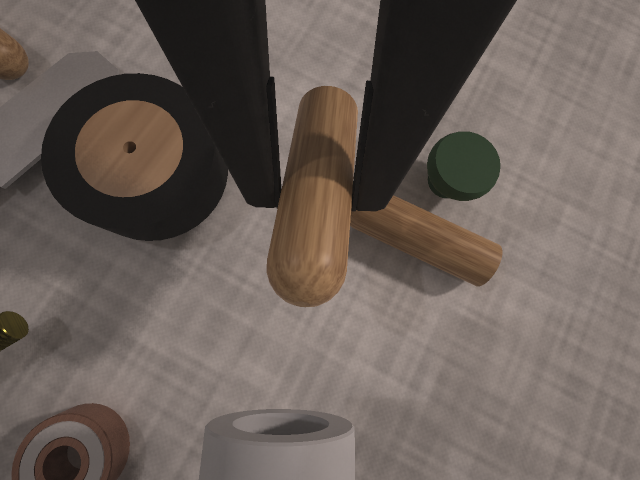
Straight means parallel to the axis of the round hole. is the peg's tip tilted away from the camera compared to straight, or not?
no
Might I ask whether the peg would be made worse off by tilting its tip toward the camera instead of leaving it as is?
Yes
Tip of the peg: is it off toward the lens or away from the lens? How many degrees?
Toward the lens, 12°
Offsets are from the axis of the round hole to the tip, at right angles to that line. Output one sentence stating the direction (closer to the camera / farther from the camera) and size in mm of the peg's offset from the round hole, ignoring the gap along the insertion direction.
The peg is 3 mm closer to the camera.
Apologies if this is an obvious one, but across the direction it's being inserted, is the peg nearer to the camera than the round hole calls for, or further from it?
nearer
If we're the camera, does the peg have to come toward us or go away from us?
away from us
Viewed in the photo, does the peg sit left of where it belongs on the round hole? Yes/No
No
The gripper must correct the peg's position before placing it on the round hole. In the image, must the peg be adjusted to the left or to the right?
To the left
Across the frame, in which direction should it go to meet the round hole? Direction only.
left
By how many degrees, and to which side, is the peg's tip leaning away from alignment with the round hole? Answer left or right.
5 degrees, left
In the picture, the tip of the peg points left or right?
left
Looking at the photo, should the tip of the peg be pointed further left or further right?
It should be pointed further right.
